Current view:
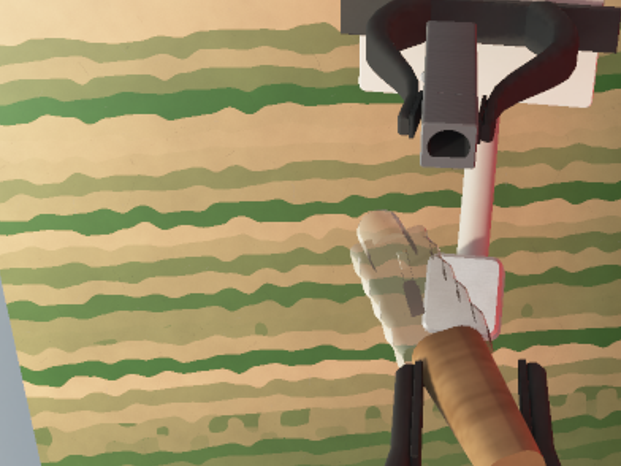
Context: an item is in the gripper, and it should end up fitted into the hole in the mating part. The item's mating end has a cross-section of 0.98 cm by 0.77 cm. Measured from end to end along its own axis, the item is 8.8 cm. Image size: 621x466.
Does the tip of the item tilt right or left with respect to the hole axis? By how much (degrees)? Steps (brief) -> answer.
Tip at (379, 229)
50 mm back along its center line: (440, 339)
If it were straight, that would be at (361, 419)
The difference has a component of 75.1 px right
At about 5.73 px/mm, that's 75.1 / 5.73 = 13.1 mm
Its rear end leans asin(13.1 / 50) = 15° that way, so its tip points left
Answer: left, 15 deg
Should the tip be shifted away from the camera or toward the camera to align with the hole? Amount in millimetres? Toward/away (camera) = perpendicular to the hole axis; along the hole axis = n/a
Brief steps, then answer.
Tip at (379, 229), hole at (448, 147)
Gap along the axis ≈ 28.5 mm
Pushed straight in, it lands at (386, 148)
Its miss has a component of 4.3 px away from the camera
Scale that way ≈ 3.34 px/mm
Offset = 4.3 / 3.34 = 1.3 mm
Answer: toward, 1.3 mm
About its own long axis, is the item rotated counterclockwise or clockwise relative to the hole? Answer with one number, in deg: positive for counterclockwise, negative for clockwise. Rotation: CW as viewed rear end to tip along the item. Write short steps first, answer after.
Across its tip, its midline runs from (358, 235) to (399, 223)
Matched to the hole, that would run from (358, 231) to (400, 227)
So it's rolled about 12° counterclockwise
Answer: 12
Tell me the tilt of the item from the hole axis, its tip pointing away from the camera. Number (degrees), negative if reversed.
21
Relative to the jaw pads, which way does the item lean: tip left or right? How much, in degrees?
left, 16 deg
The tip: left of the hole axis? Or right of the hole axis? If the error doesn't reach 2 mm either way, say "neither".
left
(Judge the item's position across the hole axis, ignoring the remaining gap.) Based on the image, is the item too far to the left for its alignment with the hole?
Yes
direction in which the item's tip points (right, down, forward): [-0.25, -0.38, 0.89]
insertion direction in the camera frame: [0.03, -0.68, 0.73]
